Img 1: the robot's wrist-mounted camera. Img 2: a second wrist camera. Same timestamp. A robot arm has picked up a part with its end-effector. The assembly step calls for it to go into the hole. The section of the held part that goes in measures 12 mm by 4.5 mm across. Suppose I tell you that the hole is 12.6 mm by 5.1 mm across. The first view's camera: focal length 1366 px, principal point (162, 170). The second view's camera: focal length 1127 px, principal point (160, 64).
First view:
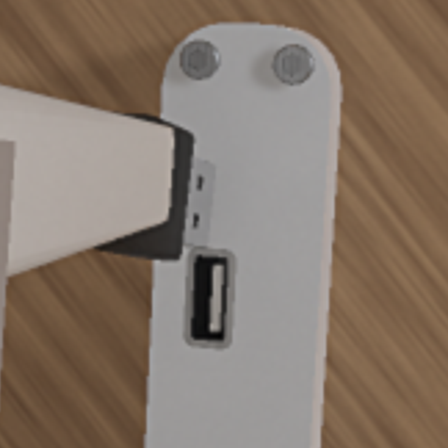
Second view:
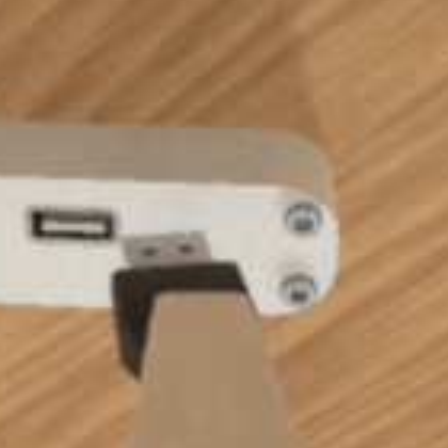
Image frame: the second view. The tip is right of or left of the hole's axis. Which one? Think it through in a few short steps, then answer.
Tip at (163, 246), hole at (72, 225)
Gap along the axis ≈ 5.8 mm
Pushed straight in, it lands at (165, 222)
Its miss has a component of 91.2 px right
Scale that way ≈ 6.6 px/mm
Offset = 91.2 / 6.6 = 13.8 mm
=> Right
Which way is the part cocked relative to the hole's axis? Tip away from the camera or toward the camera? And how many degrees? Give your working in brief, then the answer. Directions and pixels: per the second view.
Tip at (163, 246)
10 mm back along its center line: (172, 279)
If it were straight, that would be at (157, 291)
The difference has a component of 12.7 px toward the camera
At about 5.61 px/mm, that's 12.7 / 5.61 = 2.3 mm
Its tail end leans asin(2.3 / 10) = 13° that way, so its tip points away from the camera
=> Away, 13°
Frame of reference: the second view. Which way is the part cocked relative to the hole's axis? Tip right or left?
Left
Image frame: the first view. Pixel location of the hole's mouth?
(209, 298)
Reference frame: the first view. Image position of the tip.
(198, 205)
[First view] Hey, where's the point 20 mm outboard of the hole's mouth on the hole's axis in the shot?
(181, 324)
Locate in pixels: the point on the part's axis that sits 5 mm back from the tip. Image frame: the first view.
(184, 201)
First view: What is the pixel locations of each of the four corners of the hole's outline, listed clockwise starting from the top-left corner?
(194, 254), (229, 257), (224, 342), (190, 339)
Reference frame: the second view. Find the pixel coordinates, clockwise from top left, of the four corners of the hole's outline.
(30, 210), (113, 213), (114, 240), (32, 237)
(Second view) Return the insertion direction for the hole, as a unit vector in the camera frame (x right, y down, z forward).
[0.08, -0.49, 0.87]
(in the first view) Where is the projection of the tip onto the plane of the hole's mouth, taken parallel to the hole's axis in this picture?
(205, 201)
